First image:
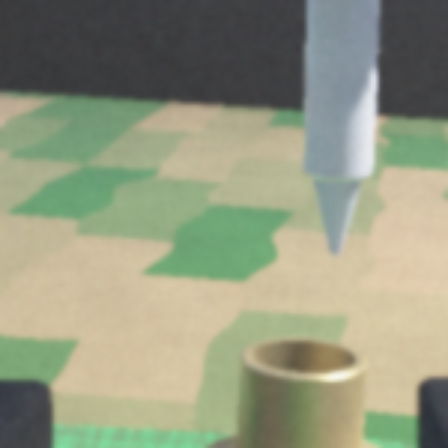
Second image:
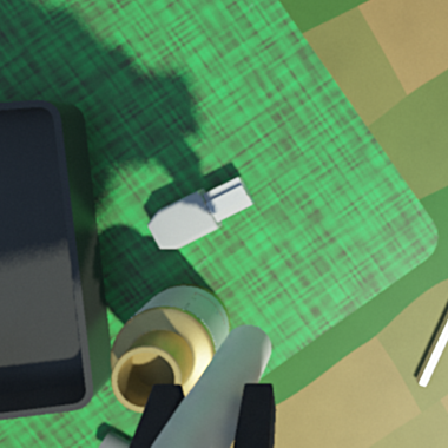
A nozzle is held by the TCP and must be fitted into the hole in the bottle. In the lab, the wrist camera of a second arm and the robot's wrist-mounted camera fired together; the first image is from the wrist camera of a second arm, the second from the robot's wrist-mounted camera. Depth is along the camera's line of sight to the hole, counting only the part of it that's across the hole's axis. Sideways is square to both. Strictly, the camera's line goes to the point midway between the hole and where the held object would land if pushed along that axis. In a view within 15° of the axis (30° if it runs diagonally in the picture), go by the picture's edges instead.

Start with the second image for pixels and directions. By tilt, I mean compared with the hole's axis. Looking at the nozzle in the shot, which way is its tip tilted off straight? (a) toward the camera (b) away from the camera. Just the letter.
a
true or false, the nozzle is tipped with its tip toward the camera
true
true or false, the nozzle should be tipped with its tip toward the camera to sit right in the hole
false
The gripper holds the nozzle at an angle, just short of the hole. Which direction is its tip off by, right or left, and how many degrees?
Right, 3 degrees
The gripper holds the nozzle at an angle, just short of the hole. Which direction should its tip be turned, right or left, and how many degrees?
Left, 3 degrees
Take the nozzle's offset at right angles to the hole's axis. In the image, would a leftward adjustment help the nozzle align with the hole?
Yes
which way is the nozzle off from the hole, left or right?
right
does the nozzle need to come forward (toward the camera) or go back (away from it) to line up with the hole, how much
back, 32.6 mm
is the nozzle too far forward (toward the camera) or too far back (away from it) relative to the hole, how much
too far forward, 32.6 mm
